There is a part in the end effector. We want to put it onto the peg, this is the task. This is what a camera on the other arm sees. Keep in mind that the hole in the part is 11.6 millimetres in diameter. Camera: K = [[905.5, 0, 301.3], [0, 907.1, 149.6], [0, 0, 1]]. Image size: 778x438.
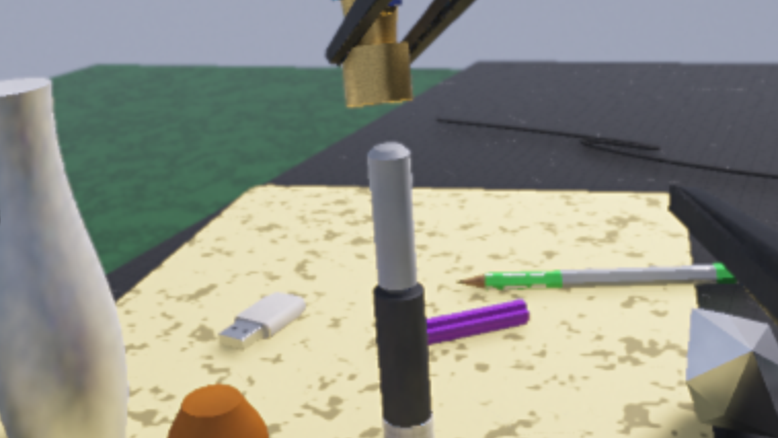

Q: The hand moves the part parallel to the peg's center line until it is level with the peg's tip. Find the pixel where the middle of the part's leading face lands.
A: (382, 138)
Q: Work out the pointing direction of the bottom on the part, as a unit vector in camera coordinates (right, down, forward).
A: [0.10, 0.99, 0.05]
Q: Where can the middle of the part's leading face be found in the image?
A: (379, 103)
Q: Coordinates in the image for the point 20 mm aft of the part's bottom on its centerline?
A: (372, 29)
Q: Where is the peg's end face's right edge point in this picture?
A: (401, 145)
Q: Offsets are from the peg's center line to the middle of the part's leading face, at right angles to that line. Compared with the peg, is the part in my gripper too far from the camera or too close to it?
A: It's too far from the camera.
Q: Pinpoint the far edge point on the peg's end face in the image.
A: (387, 143)
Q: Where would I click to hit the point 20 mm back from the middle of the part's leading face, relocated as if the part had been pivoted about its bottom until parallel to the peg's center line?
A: (374, 29)
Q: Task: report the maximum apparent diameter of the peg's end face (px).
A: 28 px
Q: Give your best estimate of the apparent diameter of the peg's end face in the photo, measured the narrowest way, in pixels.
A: 8 px
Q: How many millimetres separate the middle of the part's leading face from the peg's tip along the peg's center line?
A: 10 mm
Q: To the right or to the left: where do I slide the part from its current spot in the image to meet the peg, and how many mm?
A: To the right, 1 mm
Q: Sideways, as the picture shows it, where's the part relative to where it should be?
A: Too far left
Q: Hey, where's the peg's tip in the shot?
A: (387, 146)
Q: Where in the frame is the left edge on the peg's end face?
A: (373, 148)
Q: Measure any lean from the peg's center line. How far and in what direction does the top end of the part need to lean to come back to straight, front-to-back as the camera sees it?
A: 13° toward the camera
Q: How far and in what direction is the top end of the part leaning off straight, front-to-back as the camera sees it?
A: 13° away from the camera
